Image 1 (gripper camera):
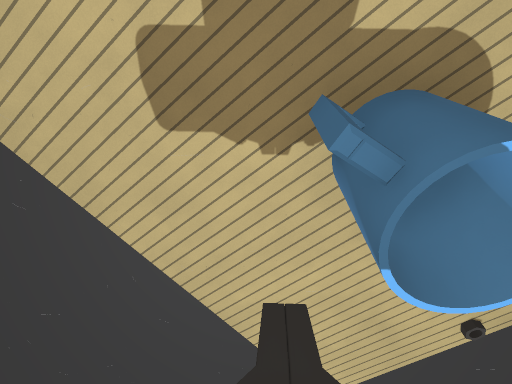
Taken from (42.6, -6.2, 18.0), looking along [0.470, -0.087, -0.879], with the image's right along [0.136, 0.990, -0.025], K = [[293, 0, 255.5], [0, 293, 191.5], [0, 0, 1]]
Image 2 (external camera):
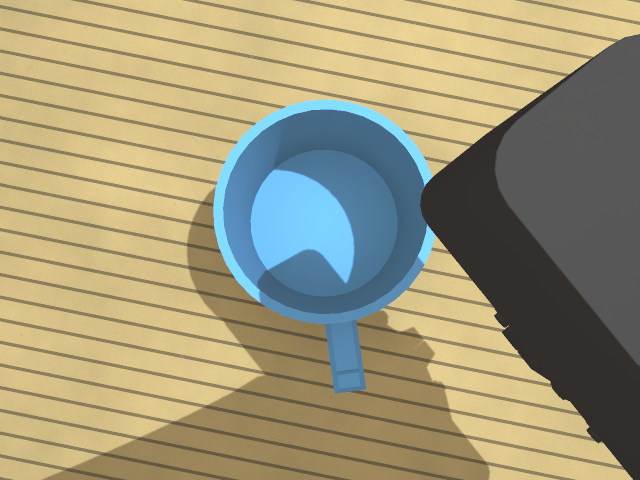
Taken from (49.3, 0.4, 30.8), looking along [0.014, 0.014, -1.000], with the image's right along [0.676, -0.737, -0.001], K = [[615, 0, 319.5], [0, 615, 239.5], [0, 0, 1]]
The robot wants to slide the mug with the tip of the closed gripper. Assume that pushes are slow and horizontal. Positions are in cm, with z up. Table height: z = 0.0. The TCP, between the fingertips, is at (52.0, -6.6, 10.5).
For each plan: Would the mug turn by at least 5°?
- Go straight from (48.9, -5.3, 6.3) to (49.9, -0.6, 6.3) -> No
